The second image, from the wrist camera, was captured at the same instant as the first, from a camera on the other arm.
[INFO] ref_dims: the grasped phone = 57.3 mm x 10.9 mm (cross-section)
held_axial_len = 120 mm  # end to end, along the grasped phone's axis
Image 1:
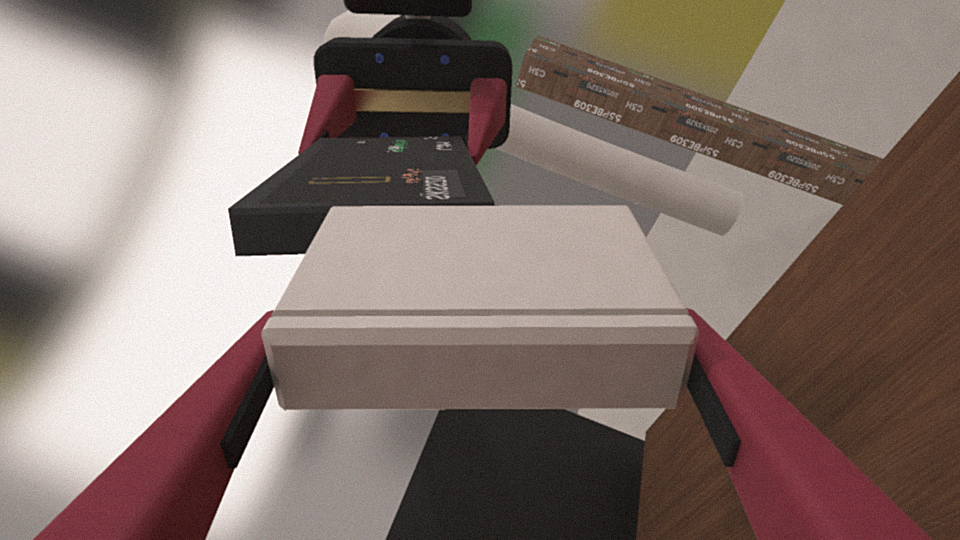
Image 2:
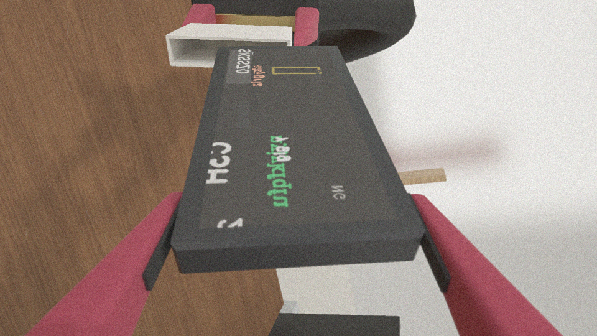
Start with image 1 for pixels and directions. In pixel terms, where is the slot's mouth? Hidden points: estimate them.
(479, 238)
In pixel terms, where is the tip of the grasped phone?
(365, 230)
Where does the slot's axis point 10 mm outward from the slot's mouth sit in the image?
(479, 218)
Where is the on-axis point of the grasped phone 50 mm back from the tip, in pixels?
(380, 184)
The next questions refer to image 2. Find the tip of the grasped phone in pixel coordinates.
(278, 56)
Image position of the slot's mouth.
(229, 52)
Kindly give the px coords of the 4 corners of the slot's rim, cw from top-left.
(168, 38), (287, 42), (287, 67), (172, 63)
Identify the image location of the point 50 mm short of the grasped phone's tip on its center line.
(284, 106)
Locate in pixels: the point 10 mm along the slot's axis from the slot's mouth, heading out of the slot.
(225, 57)
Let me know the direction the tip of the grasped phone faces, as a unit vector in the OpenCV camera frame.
[-0.09, -0.63, 0.77]
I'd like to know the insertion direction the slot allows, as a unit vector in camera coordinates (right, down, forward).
[0.00, -0.49, 0.87]
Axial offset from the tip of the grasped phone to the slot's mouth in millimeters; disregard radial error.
4 mm
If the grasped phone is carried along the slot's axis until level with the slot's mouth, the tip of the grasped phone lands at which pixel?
(279, 54)
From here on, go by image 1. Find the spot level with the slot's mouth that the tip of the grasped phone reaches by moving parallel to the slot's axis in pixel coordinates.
(362, 238)
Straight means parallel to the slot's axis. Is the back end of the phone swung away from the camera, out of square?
Yes
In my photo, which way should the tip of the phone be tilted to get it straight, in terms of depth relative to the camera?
Away from the camera
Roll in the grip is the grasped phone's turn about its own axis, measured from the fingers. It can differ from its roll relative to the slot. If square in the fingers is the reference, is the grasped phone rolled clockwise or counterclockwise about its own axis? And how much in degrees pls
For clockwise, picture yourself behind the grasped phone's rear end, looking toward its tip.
clockwise, 1°
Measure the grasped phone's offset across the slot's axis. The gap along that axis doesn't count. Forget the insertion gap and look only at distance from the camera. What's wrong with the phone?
Too far from the camera.
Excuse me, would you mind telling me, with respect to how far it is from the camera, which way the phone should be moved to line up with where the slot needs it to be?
Nearer the camera
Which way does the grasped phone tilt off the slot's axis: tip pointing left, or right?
right
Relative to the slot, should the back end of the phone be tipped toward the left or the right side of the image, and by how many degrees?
Toward the right side, 3 degrees
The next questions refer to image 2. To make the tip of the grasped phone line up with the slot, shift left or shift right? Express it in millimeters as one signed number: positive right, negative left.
-25
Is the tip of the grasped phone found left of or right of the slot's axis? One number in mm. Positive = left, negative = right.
-25
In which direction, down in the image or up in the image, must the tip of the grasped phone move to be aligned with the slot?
up
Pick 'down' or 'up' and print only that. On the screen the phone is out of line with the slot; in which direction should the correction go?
up
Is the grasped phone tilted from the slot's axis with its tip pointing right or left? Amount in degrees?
left, 5°
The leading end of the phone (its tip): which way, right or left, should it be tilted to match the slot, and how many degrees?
Right, 5°
